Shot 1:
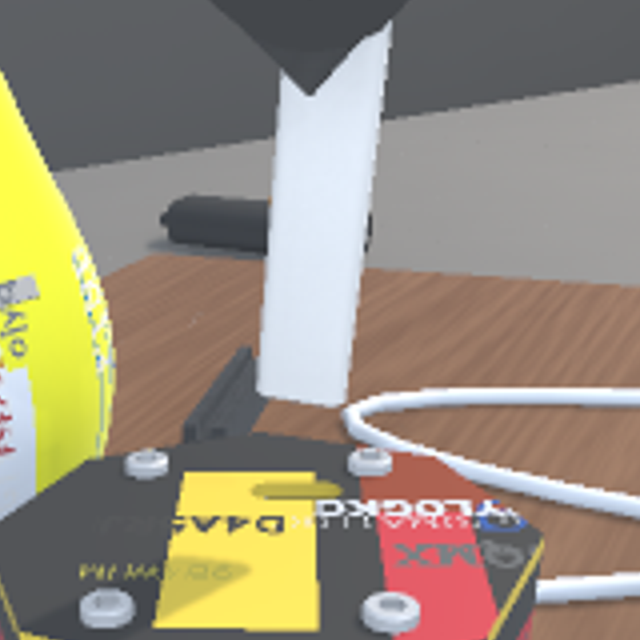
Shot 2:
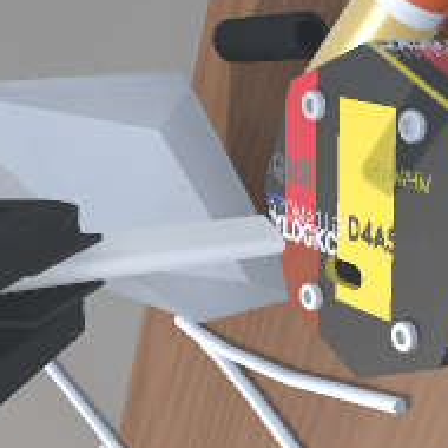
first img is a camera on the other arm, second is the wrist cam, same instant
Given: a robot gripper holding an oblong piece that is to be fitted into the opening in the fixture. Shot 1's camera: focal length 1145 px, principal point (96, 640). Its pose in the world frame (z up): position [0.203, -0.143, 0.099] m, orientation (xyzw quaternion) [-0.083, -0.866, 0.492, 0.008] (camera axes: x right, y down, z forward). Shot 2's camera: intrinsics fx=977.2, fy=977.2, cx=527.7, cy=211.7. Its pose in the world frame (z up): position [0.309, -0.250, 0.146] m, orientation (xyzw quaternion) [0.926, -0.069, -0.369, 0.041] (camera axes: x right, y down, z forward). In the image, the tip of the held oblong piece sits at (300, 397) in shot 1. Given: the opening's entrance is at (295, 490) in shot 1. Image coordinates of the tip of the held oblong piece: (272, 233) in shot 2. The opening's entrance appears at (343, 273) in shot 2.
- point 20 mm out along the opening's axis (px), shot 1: (300, 314)
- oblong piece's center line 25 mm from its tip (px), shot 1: (327, 127)
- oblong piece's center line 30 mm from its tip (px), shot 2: (82, 258)
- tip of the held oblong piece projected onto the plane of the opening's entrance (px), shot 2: (344, 222)
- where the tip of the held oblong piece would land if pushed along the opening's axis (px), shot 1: (296, 526)
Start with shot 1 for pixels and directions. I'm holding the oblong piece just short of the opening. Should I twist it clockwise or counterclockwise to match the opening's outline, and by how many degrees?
Counterclockwise, 18 degrees.
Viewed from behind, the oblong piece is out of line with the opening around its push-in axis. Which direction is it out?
Clockwise
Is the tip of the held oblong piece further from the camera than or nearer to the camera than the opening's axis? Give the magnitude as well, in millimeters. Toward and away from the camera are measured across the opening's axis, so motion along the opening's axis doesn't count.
nearer, 9.3 mm
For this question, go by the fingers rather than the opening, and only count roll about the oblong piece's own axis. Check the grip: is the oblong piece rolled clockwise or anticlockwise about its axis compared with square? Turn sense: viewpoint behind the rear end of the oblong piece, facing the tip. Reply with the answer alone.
clockwise
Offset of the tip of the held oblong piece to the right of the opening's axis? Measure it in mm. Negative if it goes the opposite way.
+0.2
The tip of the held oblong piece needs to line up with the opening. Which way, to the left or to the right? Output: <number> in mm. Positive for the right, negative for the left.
-0.2
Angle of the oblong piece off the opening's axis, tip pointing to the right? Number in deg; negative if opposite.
-4
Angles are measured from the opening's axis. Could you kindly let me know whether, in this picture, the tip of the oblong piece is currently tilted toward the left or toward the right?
The tip is tilted toward the left.
